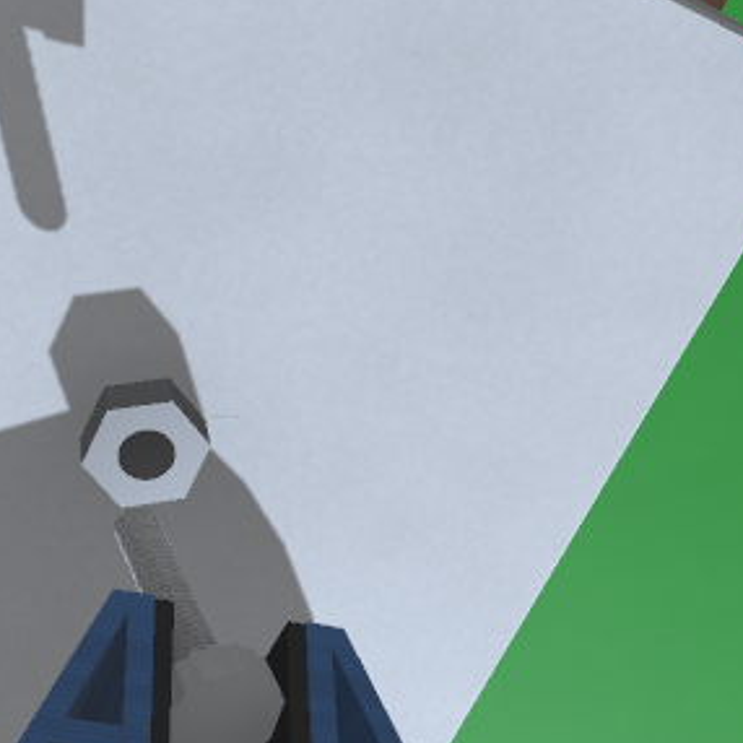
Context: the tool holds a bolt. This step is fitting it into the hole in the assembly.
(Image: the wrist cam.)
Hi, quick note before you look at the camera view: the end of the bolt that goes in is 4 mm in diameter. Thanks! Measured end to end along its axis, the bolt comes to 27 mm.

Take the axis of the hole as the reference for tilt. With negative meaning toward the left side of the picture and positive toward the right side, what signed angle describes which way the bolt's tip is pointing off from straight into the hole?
-11°
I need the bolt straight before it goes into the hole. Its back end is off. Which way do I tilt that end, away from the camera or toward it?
Toward the camera.
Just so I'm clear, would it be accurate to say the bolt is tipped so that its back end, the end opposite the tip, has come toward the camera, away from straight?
No
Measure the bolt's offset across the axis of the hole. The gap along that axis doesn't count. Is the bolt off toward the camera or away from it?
away
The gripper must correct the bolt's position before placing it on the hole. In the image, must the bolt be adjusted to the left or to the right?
To the right
